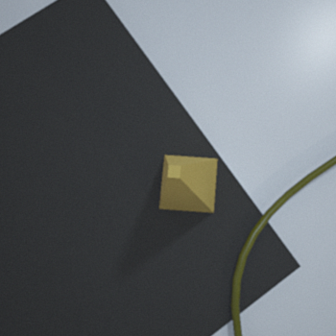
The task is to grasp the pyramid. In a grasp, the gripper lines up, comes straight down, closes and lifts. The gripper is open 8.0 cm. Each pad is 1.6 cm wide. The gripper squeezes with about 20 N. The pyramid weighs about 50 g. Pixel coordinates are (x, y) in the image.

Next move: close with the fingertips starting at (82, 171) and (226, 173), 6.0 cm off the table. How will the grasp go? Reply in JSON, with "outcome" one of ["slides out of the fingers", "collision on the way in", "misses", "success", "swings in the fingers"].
{"outcome": "success"}
